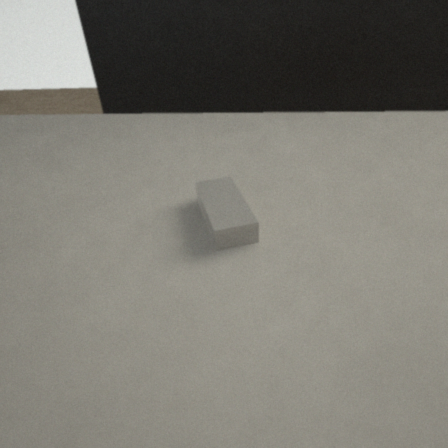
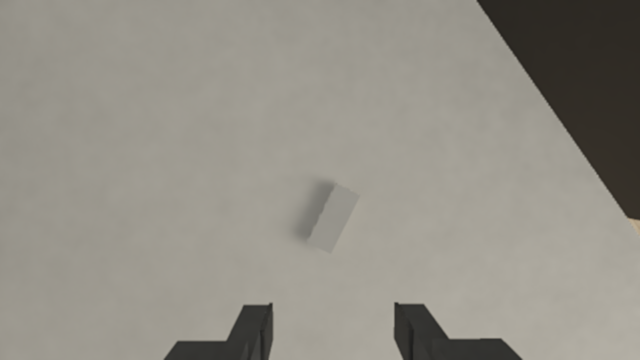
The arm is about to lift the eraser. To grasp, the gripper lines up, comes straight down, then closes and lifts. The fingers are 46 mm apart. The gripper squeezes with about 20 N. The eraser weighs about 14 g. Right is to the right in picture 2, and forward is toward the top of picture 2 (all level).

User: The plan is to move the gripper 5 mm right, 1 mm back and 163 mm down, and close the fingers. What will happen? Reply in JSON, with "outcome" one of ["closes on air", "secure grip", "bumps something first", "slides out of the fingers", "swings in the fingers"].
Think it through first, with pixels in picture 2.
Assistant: Open fingertips: [303, 228] and [355, 227]
Their height above the table: 8 mm
Way in: clear.
The fingers overlap it by 5 mm from their tips.
Width at the pads: 27 mm
Once gripped, the pads press on it head-on.
Weight: about 14 g
Center of mass: [333, 217], 10 mm horizontally from the middle of where it's gripped
The pads can hold that.
Answer: {"outcome": "secure grip"}
